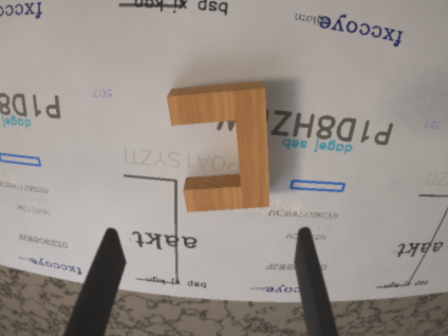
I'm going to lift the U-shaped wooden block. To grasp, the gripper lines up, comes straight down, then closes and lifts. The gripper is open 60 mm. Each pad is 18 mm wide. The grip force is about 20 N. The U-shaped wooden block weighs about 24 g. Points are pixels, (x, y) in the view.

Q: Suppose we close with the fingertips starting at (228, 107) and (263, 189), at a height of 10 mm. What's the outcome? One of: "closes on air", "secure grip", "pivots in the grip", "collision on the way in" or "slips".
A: collision on the way in
